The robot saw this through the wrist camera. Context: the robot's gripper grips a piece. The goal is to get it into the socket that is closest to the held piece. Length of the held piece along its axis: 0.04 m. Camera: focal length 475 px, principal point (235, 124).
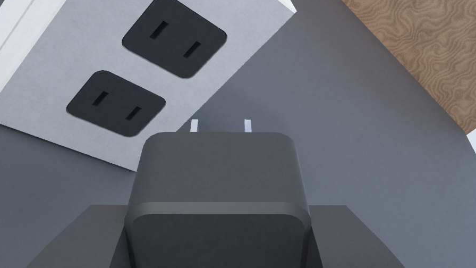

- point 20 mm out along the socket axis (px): (186, 83)
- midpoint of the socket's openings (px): (176, 40)

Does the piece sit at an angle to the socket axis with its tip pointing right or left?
right

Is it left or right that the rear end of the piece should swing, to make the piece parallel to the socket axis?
right
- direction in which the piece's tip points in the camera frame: [-0.01, -0.54, 0.84]
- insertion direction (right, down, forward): [-0.23, -0.70, 0.68]

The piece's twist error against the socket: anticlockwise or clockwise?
The twist error is anticlockwise.

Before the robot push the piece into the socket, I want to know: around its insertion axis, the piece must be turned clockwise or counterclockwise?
Clockwise
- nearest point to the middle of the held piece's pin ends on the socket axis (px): (200, 135)
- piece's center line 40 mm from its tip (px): (218, 255)
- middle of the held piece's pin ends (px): (221, 129)
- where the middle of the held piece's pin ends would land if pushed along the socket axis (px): (193, 35)

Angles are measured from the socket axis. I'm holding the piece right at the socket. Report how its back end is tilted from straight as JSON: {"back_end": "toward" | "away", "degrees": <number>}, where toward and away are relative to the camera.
{"back_end": "toward", "degrees": 15}
